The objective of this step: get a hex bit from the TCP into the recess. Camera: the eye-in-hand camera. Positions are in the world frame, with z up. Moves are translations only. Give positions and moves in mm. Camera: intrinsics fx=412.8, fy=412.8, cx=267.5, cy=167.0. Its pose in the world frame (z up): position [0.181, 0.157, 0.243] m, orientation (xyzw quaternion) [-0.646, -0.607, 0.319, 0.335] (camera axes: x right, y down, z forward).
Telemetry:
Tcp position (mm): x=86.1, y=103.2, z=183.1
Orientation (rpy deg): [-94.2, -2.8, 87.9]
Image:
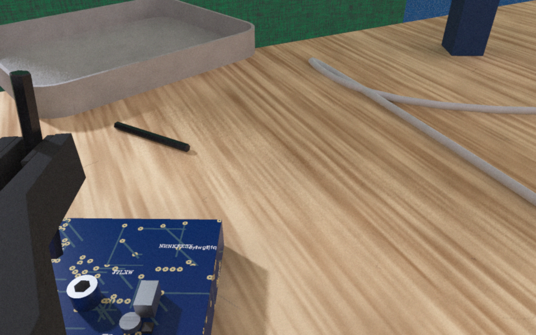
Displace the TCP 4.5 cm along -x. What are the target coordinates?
x=41.1, y=103.2, z=183.1
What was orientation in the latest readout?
[-94.2, -2.8, 87.9]
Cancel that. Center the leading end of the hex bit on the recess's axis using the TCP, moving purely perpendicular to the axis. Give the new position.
x=87.9, y=108.4, z=183.1
